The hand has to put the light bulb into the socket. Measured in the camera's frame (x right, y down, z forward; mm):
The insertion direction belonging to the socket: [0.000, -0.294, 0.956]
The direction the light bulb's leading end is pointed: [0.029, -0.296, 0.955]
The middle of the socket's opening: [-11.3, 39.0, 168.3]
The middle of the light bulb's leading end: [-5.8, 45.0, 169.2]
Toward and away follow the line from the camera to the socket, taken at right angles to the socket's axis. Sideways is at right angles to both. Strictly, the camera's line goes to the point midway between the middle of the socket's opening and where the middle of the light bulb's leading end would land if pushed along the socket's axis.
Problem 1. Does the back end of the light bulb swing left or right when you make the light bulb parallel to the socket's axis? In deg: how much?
right, 2°
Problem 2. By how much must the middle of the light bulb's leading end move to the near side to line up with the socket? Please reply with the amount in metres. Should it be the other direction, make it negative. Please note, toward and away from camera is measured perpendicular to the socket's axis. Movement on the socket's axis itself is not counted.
+0.0054
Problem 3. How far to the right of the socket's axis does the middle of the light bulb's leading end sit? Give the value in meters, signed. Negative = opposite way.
+0.0061
